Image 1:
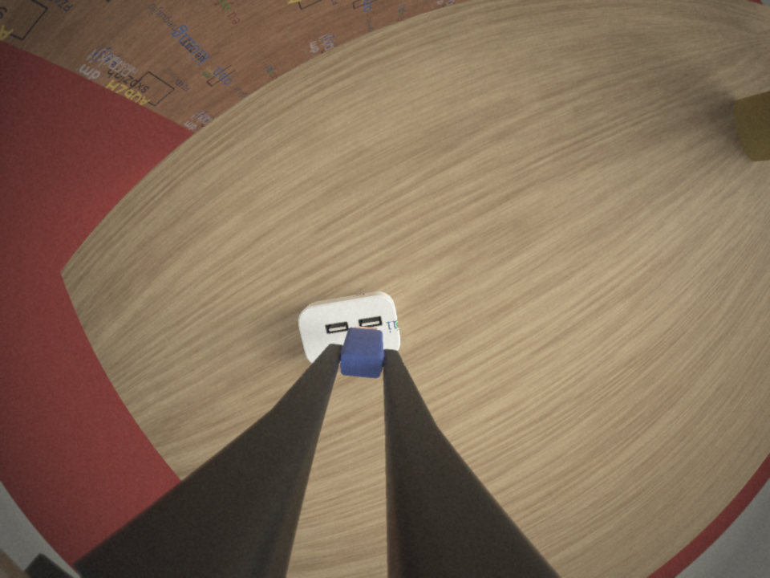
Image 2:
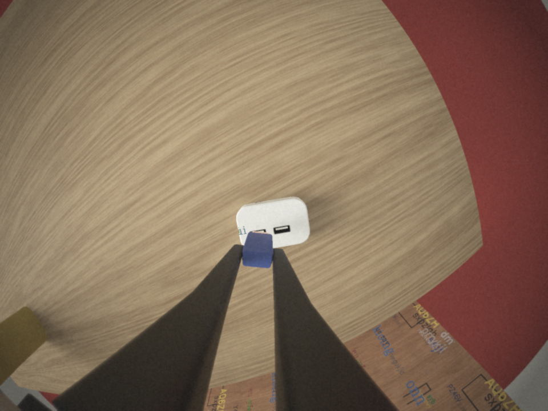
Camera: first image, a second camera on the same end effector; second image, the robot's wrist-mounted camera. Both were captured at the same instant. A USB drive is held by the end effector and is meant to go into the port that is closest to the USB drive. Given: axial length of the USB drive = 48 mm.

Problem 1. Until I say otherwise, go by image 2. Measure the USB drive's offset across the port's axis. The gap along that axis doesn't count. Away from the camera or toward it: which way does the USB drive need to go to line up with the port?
away
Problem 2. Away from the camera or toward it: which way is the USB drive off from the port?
toward
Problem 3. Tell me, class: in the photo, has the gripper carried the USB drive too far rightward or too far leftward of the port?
It has carried it too far rightward.
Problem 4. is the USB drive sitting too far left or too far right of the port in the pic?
too far right
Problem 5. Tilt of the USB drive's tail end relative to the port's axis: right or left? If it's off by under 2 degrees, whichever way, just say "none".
none
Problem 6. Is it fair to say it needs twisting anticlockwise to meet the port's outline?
Yes
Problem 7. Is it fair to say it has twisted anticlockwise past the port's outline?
No
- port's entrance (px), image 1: (370, 322)
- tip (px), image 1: (365, 331)
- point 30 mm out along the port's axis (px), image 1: (368, 339)
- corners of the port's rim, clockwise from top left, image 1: (358, 319), (380, 316), (382, 325), (359, 328)
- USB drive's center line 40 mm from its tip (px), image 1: (362, 358)
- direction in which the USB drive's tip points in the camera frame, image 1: [-0.02, -0.16, 0.99]
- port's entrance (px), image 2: (258, 233)
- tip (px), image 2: (260, 234)
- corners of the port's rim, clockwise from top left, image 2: (249, 231), (265, 229), (266, 235), (250, 238)
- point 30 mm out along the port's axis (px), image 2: (255, 246)
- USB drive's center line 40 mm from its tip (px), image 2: (257, 254)
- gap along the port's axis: 9.8 mm
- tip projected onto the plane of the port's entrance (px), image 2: (260, 231)
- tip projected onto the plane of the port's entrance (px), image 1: (366, 325)
